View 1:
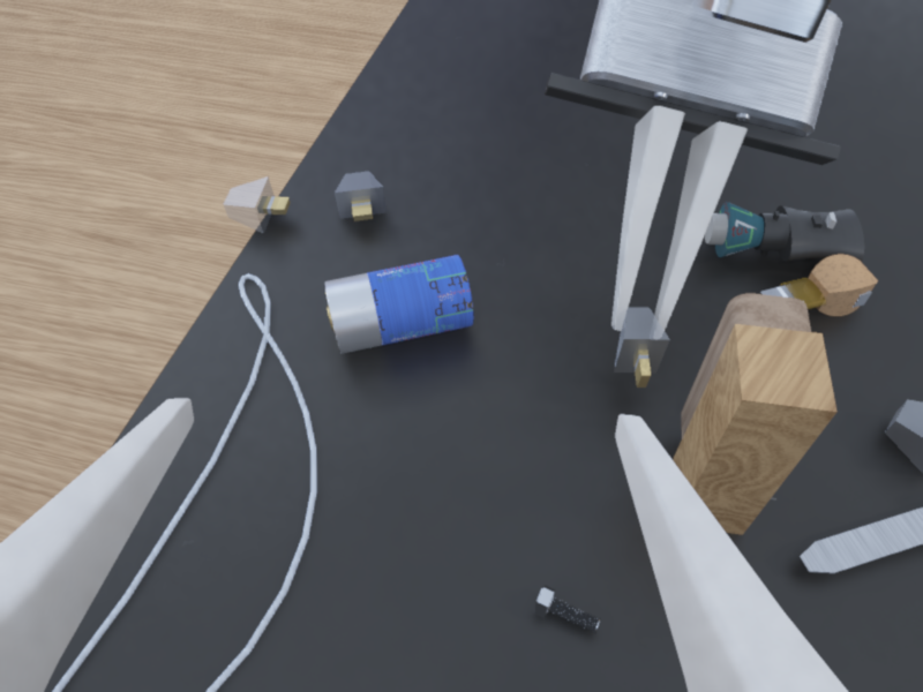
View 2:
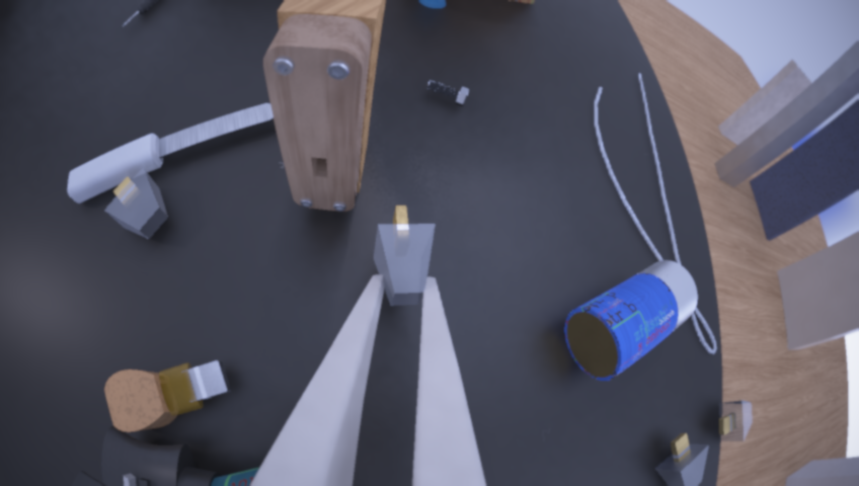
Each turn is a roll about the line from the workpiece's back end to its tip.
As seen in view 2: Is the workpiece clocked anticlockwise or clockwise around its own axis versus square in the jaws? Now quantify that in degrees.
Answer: clockwise, 10°
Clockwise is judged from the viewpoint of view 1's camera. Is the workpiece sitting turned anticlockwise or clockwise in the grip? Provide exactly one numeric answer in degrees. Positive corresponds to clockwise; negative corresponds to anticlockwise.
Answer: -10
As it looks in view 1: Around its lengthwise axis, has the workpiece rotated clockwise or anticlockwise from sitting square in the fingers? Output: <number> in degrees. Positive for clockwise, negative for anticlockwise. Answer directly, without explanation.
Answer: -10
